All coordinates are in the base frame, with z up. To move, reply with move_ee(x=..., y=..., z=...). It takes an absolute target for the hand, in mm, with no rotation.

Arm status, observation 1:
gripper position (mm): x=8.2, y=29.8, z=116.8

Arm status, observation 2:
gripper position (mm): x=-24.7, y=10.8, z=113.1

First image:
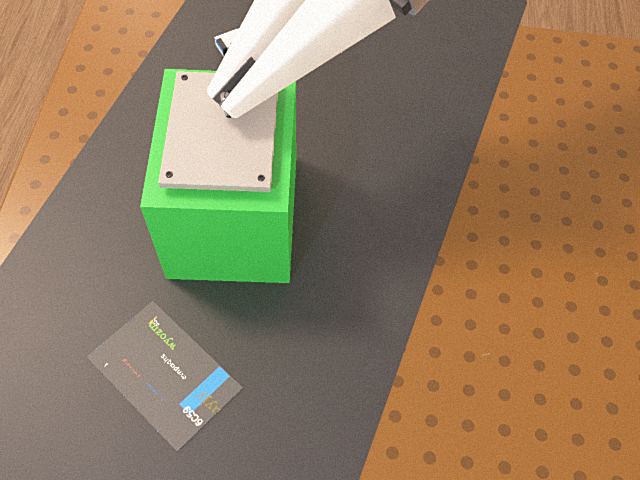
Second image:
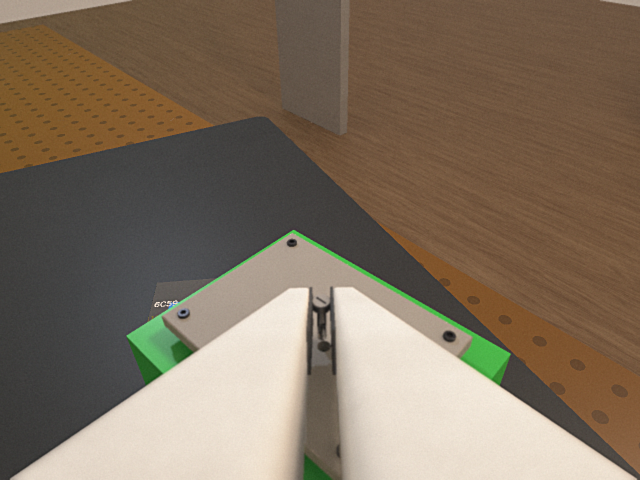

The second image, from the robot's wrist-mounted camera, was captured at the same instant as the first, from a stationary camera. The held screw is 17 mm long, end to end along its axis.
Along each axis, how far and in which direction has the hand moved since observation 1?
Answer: x=-32.9, y=-19.0, z=-3.7
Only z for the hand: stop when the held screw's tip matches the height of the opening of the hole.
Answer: move_ee(x=-24.7, y=10.8, z=110.6)
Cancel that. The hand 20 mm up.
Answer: move_ee(x=-24.7, y=10.8, z=133.1)
